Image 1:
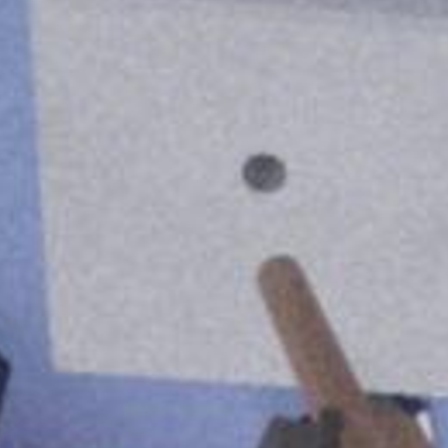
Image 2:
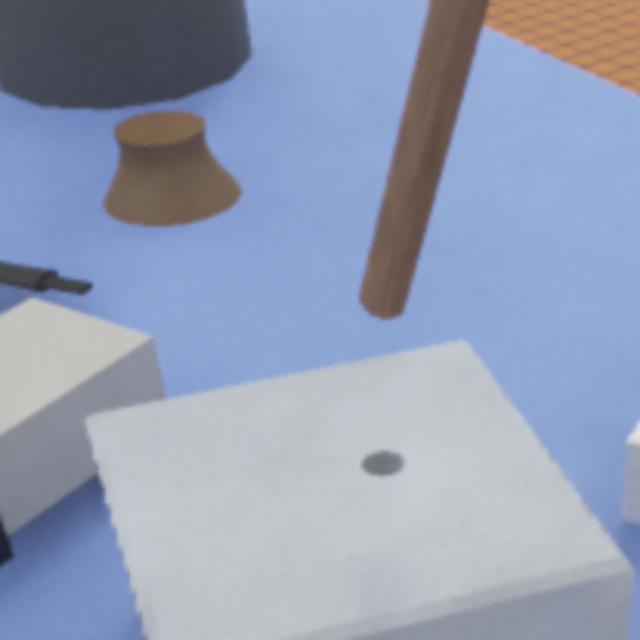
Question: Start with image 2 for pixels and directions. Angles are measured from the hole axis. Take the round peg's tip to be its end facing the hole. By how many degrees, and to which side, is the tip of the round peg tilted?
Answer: 17° to the left

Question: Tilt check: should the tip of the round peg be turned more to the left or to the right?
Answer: right

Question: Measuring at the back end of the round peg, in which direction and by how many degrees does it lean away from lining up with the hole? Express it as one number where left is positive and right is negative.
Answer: -17°

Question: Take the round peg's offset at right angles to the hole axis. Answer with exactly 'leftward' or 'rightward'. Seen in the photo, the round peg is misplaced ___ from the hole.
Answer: rightward

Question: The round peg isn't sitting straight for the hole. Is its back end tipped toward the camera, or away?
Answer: Toward

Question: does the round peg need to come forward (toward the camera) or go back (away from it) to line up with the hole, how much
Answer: back, 3 mm
